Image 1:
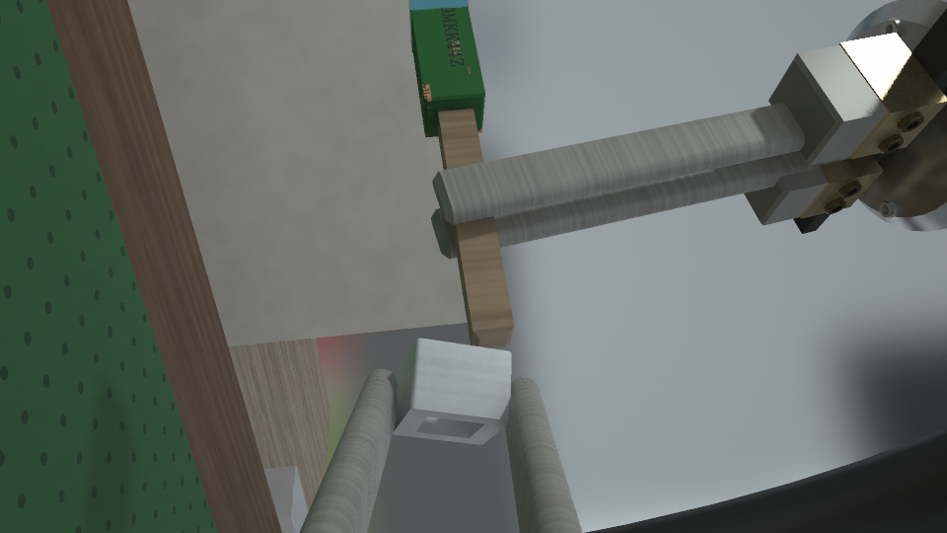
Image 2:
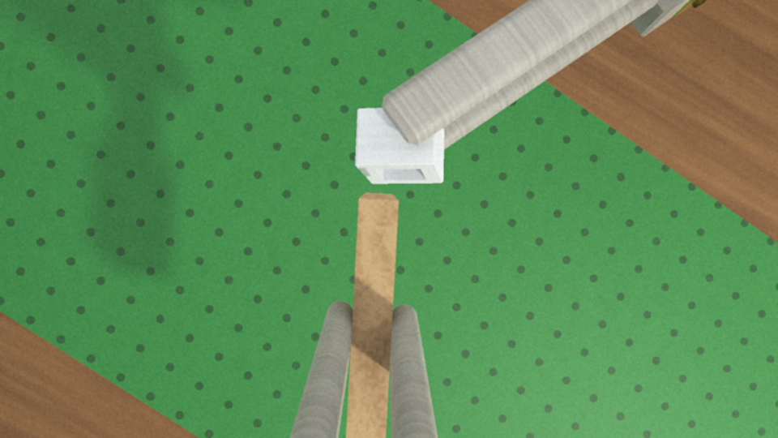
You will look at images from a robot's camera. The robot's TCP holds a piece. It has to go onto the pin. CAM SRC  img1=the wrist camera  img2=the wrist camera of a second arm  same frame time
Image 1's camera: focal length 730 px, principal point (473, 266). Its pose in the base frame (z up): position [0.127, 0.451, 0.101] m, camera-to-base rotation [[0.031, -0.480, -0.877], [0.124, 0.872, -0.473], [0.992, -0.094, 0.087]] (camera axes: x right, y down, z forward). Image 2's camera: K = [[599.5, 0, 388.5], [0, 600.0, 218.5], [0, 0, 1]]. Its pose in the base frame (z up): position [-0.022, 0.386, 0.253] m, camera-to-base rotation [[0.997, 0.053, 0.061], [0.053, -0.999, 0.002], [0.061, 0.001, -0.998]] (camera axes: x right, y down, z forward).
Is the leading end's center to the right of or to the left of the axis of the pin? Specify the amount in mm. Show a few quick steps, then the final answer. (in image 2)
Leading end at (401, 174), pin at (378, 193)
Gap along the axis ≈ 5.1 mm
Pushed straight on, it lands at (399, 195)
Its miss has a component of 21.4 px to the right
Scale that way ≈ 4.23 px/mm
Offset = 21.4 / 4.23 = 5.1 mm
=> 5.1 mm right

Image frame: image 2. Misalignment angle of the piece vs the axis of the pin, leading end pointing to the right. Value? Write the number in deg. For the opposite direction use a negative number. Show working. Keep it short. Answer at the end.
Leading end at (401, 174)
10 mm back along its center line: (402, 135)
If it were straight, that would be at (403, 133)
The difference has a component of 0.8 px to the left
At about 4.07 px/mm, that's 0.8 / 4.07 = 0.2 mm
Its rear end leans asin(0.2 / 10) = 1° that way, so its leading end points to the right
=> 1

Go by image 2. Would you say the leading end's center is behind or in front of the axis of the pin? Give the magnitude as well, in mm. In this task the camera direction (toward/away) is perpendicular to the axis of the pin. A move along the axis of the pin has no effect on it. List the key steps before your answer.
Image 2: leading end at (401, 174), pin at (378, 193)
Image 1: leading end at (453, 360), pin at (493, 342)
Let g be the gap along the axis, d the offset away from image 2's camera, and s the offset to the right in image 2
s ≈ 5.1 mm
In image 2 it looks 4.9 mm out along the axis: 1.0 g - 0.02 d = 4.9
In image 1 it looks -8.6 mm across the axis (right is positive): -0.98 d + 0.18 s = -8.6
Solving: g = 5.1 mm, d = 9.7 mm
=> 9.7 mm behind

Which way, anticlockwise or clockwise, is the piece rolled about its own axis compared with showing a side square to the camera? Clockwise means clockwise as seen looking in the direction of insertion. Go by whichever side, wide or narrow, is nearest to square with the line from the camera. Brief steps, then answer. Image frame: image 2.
Across its leading end, its midline runs from (363, 175) to (439, 174)
Square to the camera, that would run from (362, 173) to (439, 175)
So it's rolled about 10° clockwise
=> Clockwise

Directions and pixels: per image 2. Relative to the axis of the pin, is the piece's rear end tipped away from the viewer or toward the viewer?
Away

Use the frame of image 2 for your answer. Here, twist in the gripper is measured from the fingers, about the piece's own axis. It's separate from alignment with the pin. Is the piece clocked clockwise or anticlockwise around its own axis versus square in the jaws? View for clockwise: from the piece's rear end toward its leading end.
Clockwise

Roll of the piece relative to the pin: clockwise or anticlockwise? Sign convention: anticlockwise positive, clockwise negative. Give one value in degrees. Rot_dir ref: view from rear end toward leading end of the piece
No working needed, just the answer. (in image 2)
-14

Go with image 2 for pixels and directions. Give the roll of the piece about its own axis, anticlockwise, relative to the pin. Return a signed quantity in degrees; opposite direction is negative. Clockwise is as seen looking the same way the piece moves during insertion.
-14
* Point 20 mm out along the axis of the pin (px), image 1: (509, 434)
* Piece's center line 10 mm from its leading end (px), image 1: (450, 409)
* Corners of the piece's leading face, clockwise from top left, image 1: (417, 336), (512, 351), (484, 381), (397, 369)
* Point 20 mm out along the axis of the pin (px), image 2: (383, 105)
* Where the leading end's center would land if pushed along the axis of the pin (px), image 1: (449, 337)

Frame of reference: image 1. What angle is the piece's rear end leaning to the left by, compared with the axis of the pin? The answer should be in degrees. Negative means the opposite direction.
11
